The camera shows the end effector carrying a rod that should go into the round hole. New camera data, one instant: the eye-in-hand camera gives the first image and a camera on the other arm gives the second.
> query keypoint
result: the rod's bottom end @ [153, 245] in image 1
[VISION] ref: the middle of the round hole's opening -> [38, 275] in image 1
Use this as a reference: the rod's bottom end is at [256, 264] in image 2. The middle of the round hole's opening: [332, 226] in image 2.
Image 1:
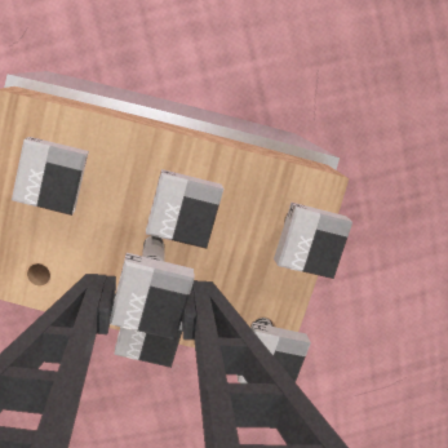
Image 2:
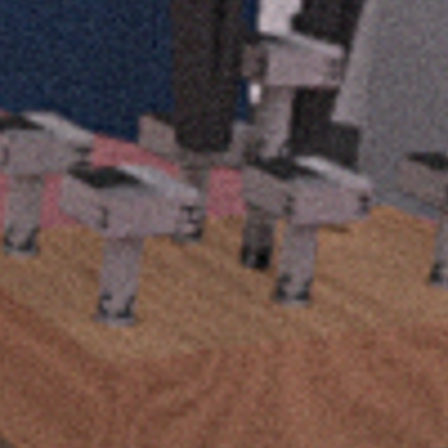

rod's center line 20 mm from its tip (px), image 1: [152, 276]
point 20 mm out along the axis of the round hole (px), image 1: [19, 308]
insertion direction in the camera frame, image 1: [0.05, -0.21, 0.98]
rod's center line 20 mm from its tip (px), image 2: [271, 128]
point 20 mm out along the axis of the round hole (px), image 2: [349, 104]
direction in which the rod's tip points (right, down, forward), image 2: [-0.11, 0.99, 0.13]
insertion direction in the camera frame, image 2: [-0.12, 0.98, 0.14]
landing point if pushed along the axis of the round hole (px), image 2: [255, 266]
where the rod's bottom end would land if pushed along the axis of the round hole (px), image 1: [153, 245]

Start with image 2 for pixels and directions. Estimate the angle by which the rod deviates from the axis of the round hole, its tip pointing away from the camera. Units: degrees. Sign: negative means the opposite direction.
-1

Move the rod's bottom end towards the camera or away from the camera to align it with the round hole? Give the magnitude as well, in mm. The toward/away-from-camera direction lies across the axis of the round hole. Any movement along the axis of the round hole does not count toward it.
26.1 mm away
